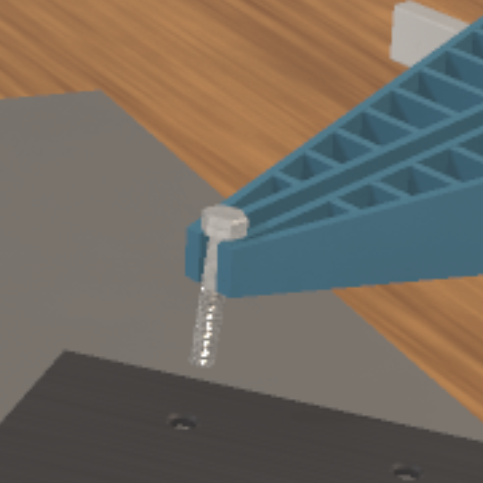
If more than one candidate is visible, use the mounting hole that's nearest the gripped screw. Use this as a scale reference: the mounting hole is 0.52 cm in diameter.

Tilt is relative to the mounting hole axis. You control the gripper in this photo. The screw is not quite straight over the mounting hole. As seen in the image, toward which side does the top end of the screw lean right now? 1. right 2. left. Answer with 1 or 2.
1
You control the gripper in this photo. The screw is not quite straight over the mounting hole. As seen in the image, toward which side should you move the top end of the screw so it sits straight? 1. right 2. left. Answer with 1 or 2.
2
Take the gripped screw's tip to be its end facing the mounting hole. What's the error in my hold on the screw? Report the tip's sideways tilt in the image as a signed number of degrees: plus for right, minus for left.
-3°
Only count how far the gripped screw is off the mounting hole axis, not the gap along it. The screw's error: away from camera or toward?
Away from the camera.
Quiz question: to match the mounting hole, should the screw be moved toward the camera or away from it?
Toward it
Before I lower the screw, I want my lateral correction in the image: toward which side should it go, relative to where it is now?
The left.
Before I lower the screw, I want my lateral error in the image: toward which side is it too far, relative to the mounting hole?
The right.
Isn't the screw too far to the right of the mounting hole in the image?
Yes
